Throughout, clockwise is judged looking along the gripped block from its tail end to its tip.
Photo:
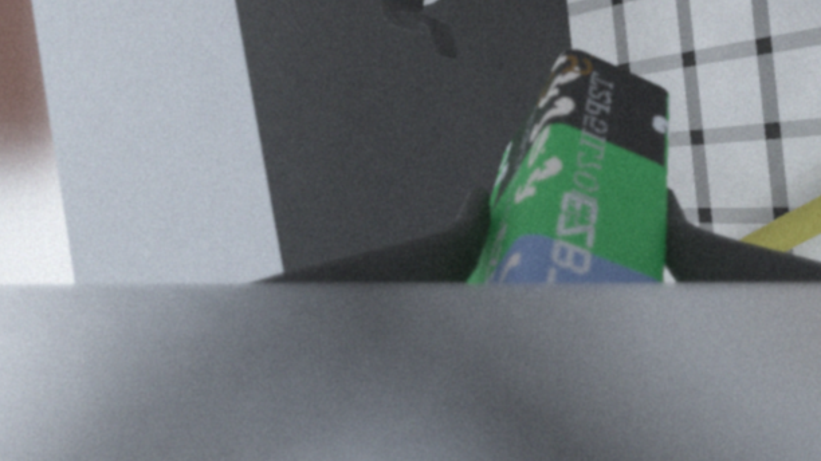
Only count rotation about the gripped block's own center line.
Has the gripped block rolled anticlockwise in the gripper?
no
